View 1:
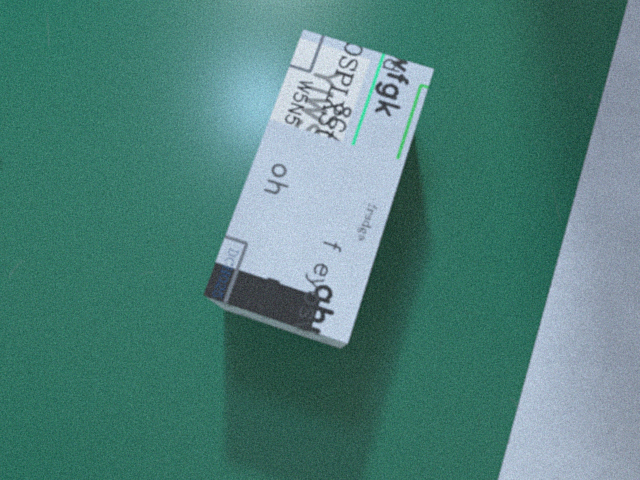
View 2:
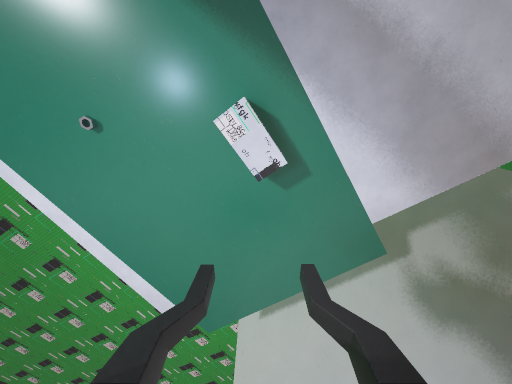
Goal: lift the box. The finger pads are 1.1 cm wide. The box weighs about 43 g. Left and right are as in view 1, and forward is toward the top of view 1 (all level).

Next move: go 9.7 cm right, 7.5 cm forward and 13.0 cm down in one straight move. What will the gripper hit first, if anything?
Nothing
